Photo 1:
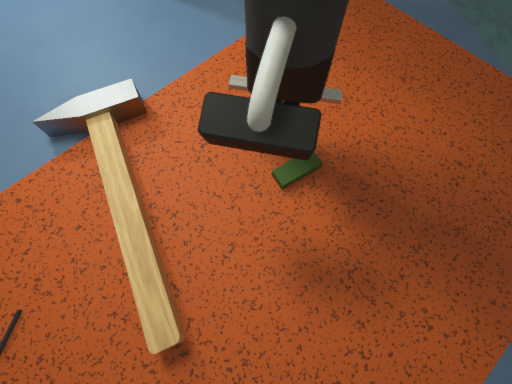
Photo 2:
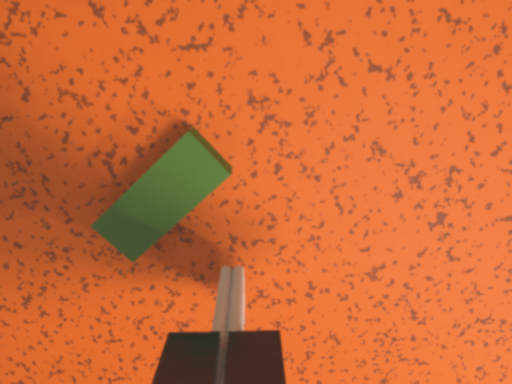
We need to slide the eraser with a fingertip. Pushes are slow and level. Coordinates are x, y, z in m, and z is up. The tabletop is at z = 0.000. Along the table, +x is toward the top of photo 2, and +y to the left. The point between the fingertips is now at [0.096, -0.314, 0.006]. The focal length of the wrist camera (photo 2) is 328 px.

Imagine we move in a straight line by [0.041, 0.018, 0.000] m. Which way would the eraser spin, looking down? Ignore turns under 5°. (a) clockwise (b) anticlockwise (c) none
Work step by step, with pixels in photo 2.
The push goes from [233, 284] to [181, 188].
In photo 2, it goes mostly up.
The center of mass is at [162, 196].
The push's line passes right of the center of mass.
Pushing up, right of the center of mass, turns it counterclockwise.
Answer: b

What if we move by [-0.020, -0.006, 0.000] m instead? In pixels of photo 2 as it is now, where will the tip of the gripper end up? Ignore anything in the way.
[247, 324]
